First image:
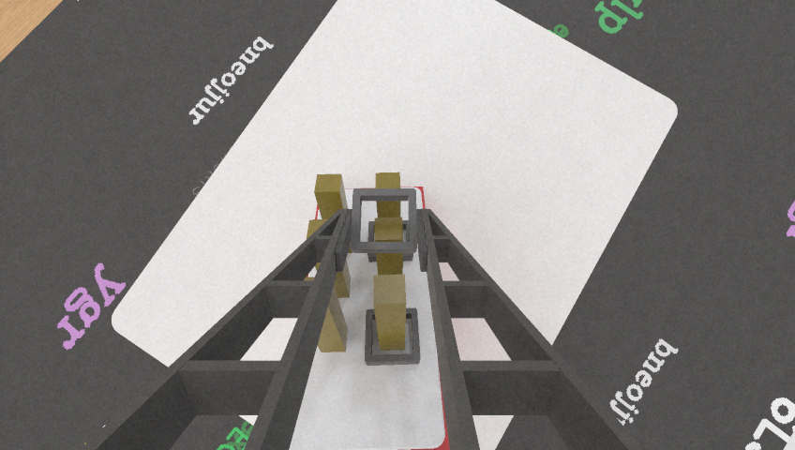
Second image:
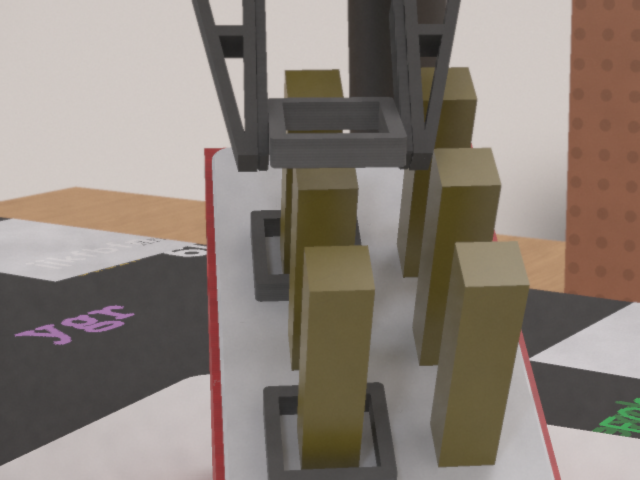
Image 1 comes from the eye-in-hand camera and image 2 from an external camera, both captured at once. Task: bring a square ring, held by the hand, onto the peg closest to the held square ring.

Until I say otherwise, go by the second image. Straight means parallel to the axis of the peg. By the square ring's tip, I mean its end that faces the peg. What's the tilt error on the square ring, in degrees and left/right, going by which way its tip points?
2.2° right
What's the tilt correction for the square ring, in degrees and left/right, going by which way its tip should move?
2.2° left
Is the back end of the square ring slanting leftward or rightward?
It slants leftward.
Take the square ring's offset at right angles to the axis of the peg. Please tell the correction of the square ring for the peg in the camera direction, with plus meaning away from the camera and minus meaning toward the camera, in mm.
-1.4 mm
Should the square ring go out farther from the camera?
No
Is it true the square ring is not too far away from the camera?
No
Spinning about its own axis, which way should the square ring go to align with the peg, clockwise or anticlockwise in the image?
It should go anticlockwise.
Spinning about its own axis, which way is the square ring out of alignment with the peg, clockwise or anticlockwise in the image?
It's out clockwise.
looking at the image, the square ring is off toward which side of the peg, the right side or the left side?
the right side
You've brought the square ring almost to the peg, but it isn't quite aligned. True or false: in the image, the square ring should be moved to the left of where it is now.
True
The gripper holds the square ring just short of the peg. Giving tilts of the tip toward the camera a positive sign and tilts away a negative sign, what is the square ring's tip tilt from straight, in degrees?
+18.8°
